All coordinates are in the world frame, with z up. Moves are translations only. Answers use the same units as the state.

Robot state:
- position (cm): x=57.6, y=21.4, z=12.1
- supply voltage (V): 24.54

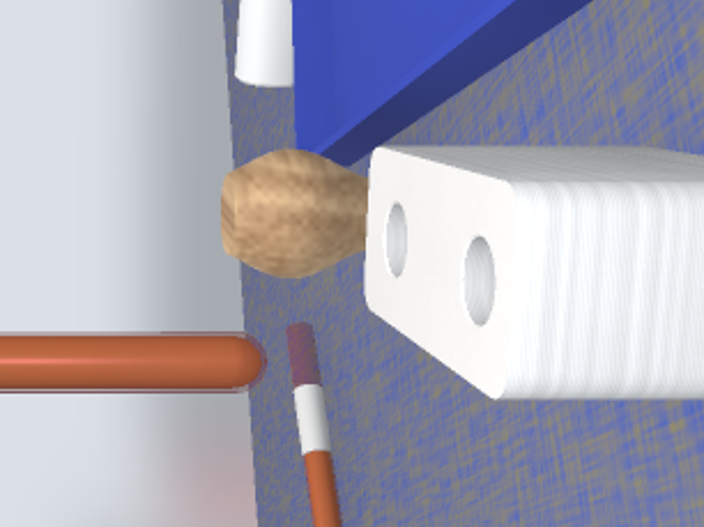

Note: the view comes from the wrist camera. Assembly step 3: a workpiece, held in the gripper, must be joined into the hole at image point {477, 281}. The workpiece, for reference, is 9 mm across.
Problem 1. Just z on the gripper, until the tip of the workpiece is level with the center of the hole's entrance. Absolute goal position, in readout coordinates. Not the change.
x=57.6, y=21.4, z=10.0
